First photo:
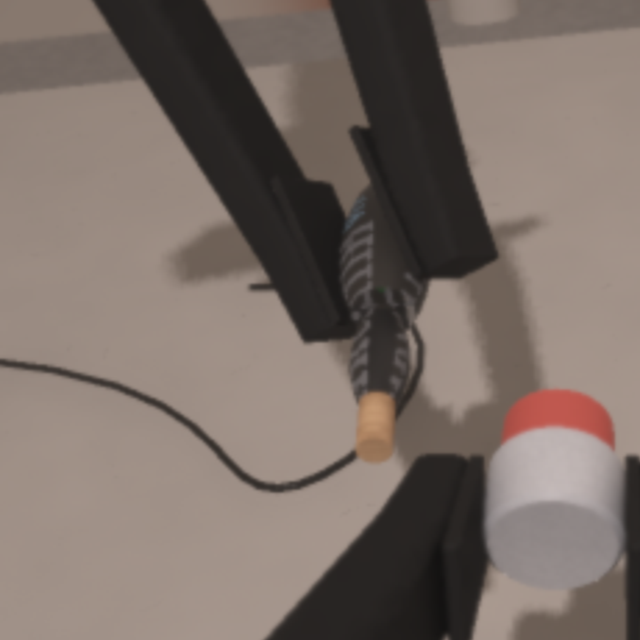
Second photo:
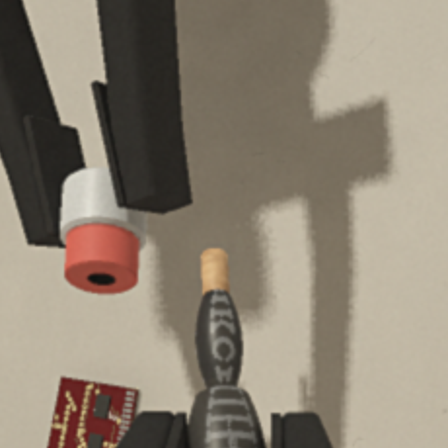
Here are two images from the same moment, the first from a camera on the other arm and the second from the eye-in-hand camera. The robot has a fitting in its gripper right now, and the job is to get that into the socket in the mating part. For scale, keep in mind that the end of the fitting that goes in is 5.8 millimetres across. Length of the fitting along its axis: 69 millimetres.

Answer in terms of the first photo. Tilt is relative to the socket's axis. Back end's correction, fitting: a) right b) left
a
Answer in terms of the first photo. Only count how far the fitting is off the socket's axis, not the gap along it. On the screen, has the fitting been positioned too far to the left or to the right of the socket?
It has been positioned too far to the left.
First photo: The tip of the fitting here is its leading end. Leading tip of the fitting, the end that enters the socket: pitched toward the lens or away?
Away
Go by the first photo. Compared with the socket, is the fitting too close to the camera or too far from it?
Too far
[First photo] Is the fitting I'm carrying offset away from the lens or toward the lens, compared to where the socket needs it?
It's offset away from the lens.
